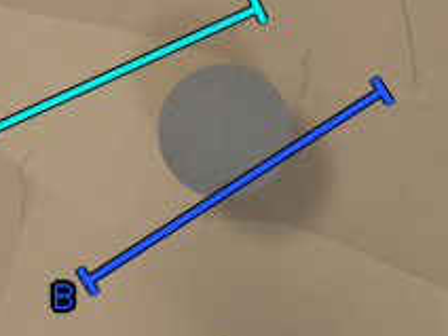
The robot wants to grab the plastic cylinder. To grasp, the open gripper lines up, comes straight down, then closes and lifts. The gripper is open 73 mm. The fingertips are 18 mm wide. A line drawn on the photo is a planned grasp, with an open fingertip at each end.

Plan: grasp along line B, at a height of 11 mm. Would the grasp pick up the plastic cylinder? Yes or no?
Yes
